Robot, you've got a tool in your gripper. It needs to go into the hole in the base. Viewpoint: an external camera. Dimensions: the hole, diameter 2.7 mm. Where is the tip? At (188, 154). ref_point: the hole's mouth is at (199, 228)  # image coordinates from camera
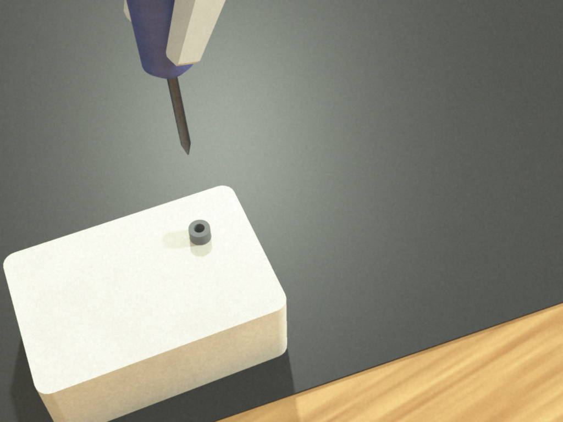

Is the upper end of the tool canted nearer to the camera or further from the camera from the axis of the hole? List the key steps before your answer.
Tip at (188, 154)
30 mm back along its center line: (165, 43)
If it were straight, that would be at (172, 50)
The difference has a component of 7.9 px further from the camera
At about 3.48 px/mm, that's 7.9 / 3.48 = 2.3 mm
Its upper end leans asin(2.3 / 30) = 4° that way, so its tip points nearer to the camera
Answer: further
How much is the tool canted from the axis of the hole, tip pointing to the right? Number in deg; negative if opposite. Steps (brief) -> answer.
Tip at (188, 154)
30 mm back along its center line: (165, 43)
If it were straight, that would be at (172, 50)
The difference has a component of 6.4 px to the left
At about 5.24 px/mm, that's 6.4 / 5.24 = 1.2 mm
Its upper end leans asin(1.2 / 30) = 2° that way, so its tip points to the right
Answer: 2
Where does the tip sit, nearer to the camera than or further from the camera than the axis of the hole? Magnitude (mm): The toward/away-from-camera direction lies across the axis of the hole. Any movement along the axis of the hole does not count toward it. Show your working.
Tip at (188, 154), hole at (199, 228)
Gap along the axis ≈ 26.4 mm
Pushed straight in, it lands at (198, 226)
Its miss has a component of 1.5 px further from the camera
Scale that way ≈ 3.28 px/mm
Offset = 1.5 / 3.28 = 0.5 mm
Answer: further, 0.5 mm
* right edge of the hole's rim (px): (204, 227)
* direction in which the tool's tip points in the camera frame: [0.07, 0.66, 0.75]
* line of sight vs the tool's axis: 46°
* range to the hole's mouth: 20.8 cm
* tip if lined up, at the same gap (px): (188, 156)
